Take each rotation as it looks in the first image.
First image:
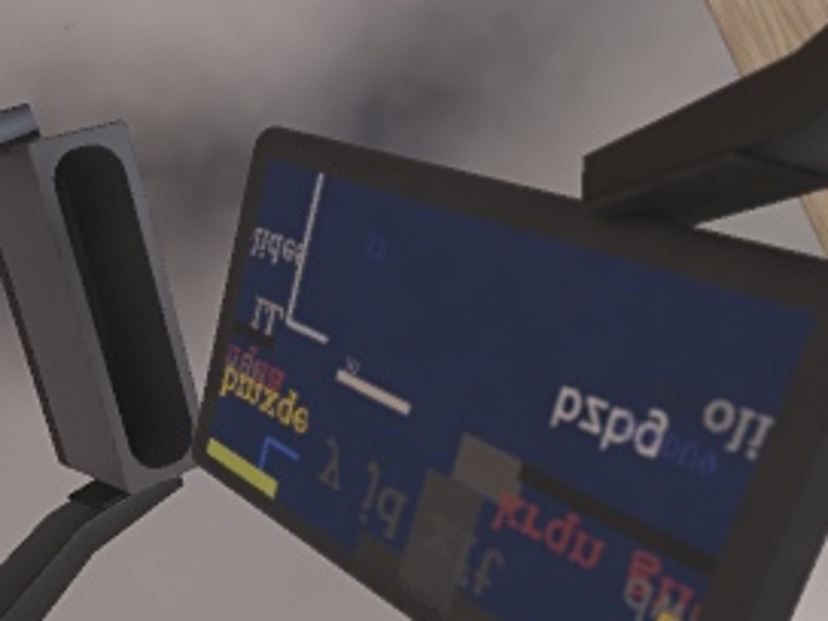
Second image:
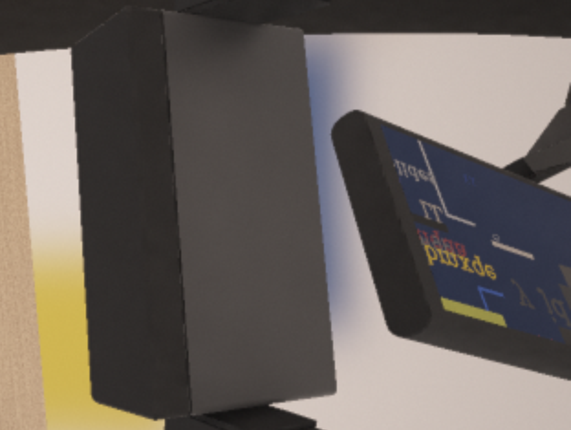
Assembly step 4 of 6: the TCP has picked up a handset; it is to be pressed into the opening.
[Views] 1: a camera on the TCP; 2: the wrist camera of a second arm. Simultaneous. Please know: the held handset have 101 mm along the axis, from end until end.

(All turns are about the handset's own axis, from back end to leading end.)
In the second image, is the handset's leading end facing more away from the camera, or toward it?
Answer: toward
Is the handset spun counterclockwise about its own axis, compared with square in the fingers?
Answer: yes
